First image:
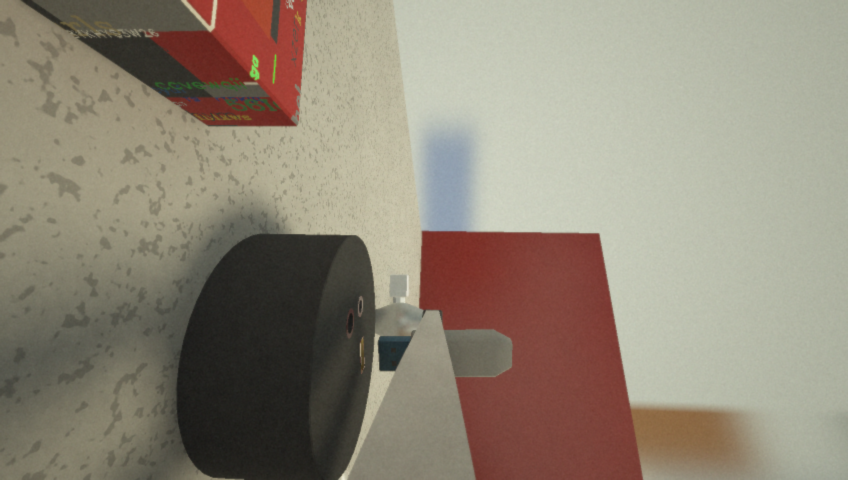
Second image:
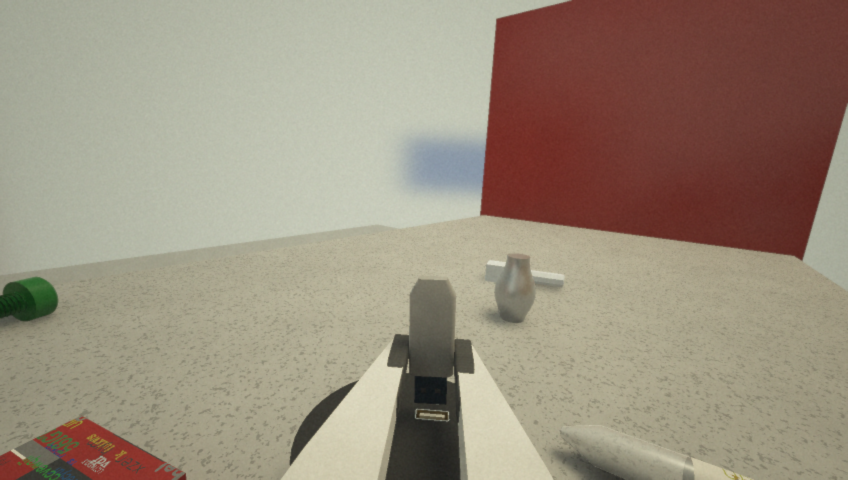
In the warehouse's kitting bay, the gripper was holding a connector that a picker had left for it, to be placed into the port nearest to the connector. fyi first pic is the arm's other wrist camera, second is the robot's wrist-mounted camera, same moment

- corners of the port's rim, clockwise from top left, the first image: (363, 336), (364, 366), (361, 373), (360, 343)
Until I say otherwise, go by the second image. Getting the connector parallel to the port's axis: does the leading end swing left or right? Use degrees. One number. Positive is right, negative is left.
-1.8
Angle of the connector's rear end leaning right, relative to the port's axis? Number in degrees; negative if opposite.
-1.8
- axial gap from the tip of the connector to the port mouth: 0.0065 m
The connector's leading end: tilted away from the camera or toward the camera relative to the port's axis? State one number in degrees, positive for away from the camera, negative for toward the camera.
-1.0
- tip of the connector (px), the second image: (430, 400)
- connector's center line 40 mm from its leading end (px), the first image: (488, 352)
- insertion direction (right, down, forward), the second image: [-0.05, 0.98, 0.20]
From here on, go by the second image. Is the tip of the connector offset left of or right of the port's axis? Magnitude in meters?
left, 0.0010 m
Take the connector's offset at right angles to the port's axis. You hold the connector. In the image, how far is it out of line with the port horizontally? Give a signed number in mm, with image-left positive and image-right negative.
+1.0 mm
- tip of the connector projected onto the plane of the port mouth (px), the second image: (429, 415)
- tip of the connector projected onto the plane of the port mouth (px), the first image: (361, 353)
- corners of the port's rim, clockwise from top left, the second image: (416, 409), (448, 411), (448, 420), (415, 418)
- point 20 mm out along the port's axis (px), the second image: (435, 367)
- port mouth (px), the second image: (432, 415)
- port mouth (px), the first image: (362, 355)
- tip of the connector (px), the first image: (379, 353)
